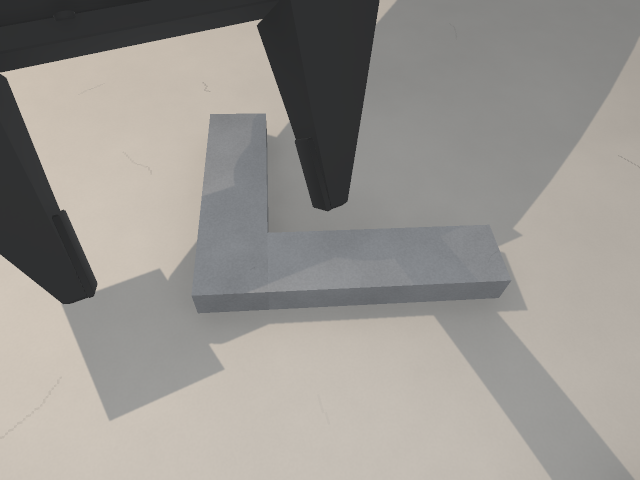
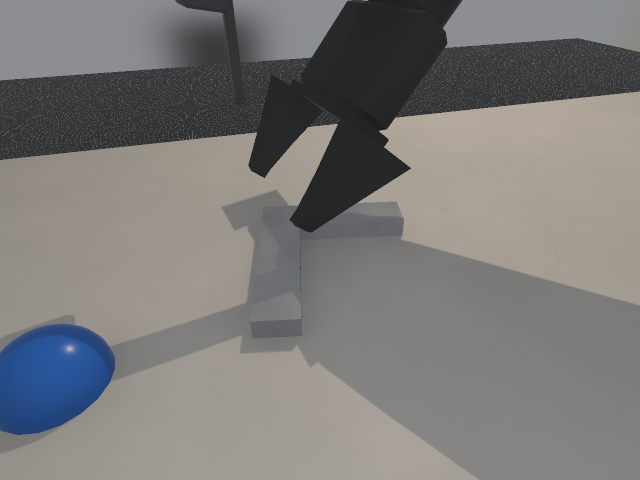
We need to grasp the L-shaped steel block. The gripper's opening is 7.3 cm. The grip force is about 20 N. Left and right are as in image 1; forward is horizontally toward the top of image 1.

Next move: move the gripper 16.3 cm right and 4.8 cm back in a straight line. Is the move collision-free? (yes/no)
yes
